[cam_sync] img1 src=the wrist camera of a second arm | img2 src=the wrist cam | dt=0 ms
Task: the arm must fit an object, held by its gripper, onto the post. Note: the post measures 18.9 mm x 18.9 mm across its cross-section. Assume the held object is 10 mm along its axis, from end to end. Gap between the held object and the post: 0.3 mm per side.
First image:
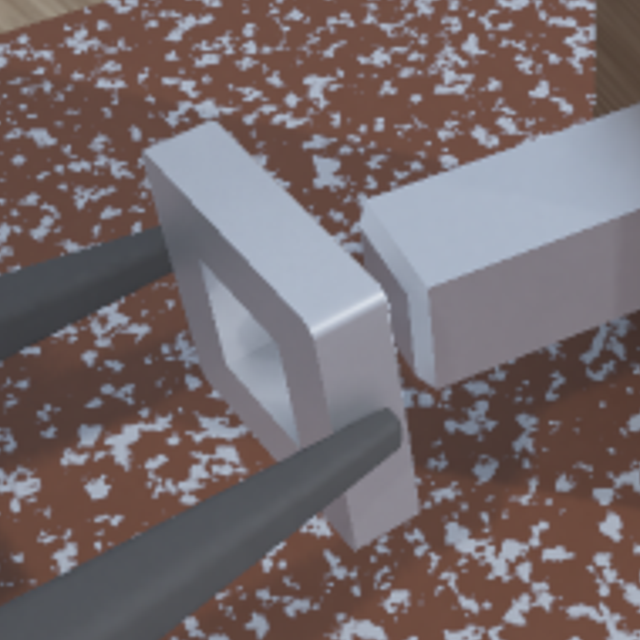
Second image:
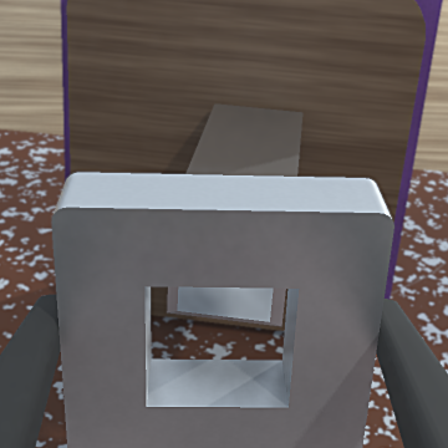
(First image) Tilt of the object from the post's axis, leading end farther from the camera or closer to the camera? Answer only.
Farther
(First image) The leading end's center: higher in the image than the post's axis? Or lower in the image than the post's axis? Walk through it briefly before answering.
Leading end at (318, 320), post at (387, 300)
Gap along the axis ≈ 9.8 mm
Pushed straight on, it lands at (387, 294)
Its miss has a component of 6.3 px up in the image
Scale that way ≈ 7.63 px/mm
Offset = 6.3 / 7.63 = 0.8 mm
Answer: Higher
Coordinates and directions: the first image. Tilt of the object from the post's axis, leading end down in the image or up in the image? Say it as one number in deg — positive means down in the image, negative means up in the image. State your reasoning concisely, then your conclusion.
Leading end at (318, 320)
10 mm back along its center line: (251, 354)
If it were straight, that would be at (245, 346)
The difference has a component of 9.0 px down in the image
At about 7.88 px/mm, that's 9.0 / 7.88 = 1.1 mm
Its tail end leans asin(1.1 / 10) = 6° that way, so its leading end points up in the image
Answer: -6
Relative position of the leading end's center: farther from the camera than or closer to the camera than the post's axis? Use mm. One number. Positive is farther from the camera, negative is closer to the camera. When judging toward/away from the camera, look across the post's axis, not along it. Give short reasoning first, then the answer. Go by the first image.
The first image: leading end at (318, 320), post at (387, 300)
The second image: leading end at (218, 305), post at (226, 276)
Let g be the gap along the axis, d the offset away from the first image's camera, and s the offset downward in the first image
s ≈ -0.8 mm
In the first image it looks 9.3 mm out along the axis: 0.97 g + 0.25 d = 9.3
In the second image it looks -0.1 mm across the axis (right is positive): -0.59 d + 0.8 s = -0.1
Solving: g = 9.8 mm, d = -0.9 mm
Answer: -0.9
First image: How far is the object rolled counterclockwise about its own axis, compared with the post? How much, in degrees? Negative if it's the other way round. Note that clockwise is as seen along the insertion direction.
+2
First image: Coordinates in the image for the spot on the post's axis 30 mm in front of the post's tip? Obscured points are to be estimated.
(171, 381)
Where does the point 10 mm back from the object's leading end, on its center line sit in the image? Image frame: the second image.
(219, 349)
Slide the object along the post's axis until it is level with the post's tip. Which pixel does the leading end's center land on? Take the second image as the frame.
(226, 269)
